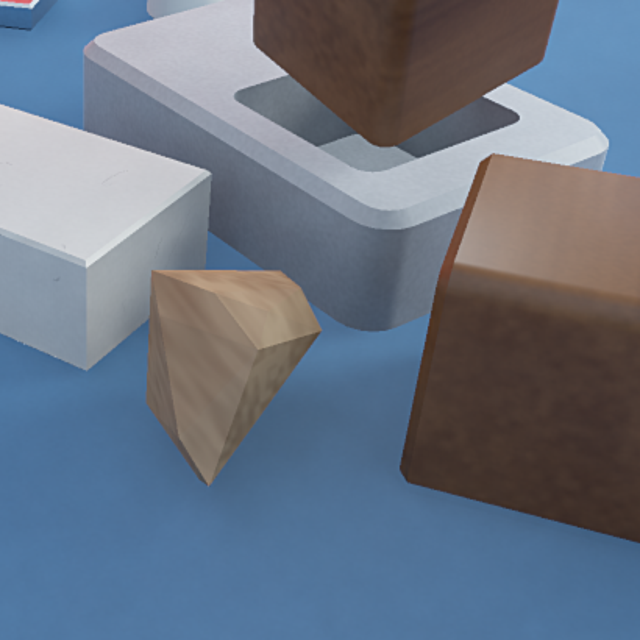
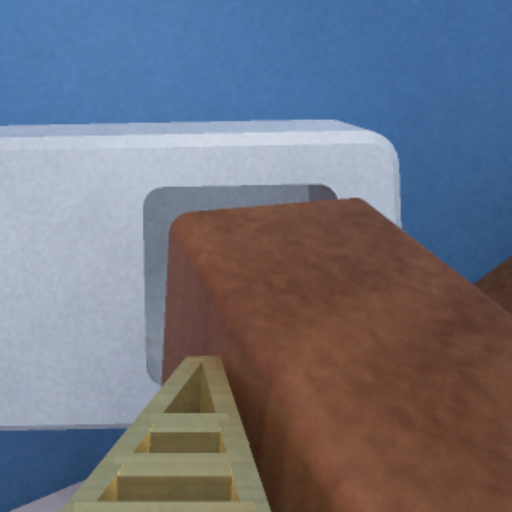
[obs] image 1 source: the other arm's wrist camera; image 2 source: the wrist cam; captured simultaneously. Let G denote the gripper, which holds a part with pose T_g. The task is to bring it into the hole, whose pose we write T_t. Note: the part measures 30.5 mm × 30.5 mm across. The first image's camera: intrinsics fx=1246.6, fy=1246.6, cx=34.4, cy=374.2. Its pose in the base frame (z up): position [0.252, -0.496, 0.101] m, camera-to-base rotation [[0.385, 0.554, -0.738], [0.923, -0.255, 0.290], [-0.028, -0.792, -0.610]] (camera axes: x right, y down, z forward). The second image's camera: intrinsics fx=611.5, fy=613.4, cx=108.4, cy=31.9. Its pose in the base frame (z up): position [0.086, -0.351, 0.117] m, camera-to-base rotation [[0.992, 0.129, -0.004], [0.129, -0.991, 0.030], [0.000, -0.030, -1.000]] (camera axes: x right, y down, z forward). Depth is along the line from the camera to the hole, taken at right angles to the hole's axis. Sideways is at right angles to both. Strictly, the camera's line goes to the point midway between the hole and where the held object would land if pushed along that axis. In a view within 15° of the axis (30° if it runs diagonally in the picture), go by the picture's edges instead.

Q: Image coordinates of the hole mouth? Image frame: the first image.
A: x=373, y=105

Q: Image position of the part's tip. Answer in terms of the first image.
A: x=393, y=52

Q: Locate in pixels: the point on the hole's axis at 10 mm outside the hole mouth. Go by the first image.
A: x=383, y=42

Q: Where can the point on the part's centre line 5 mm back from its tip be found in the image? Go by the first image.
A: x=397, y=25

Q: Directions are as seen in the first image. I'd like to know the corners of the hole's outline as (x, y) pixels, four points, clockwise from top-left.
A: x=224, y=94, x=377, y=47, x=530, y=118, x=368, y=176

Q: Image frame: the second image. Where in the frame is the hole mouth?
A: x=242, y=284

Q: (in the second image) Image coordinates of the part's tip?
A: x=262, y=296

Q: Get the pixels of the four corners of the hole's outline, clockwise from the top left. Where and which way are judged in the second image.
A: x=142, y=187, x=338, y=183, x=344, y=383, x=146, y=387

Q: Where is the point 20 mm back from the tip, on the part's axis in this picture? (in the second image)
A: x=340, y=404

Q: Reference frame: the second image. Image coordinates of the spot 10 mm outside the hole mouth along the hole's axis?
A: x=258, y=311

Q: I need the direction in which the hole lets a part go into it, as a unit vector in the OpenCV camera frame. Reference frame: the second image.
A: [0.00, 0.03, 1.00]

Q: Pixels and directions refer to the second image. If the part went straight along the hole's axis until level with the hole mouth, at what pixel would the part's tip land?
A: x=249, y=275

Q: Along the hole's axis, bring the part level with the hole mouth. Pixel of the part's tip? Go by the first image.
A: x=385, y=106

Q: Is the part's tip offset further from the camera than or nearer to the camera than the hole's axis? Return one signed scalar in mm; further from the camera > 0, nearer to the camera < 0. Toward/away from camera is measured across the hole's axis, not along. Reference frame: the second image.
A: -1

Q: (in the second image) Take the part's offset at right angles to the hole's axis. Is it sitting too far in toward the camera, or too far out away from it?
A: Too far in toward the camera

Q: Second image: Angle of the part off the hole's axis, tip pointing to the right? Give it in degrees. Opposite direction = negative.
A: -3

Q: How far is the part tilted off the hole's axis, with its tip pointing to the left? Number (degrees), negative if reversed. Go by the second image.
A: +3

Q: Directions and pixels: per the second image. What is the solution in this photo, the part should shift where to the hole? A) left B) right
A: A

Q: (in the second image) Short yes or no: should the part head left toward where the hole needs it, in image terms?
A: Yes

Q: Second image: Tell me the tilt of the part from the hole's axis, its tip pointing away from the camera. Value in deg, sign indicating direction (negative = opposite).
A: -18
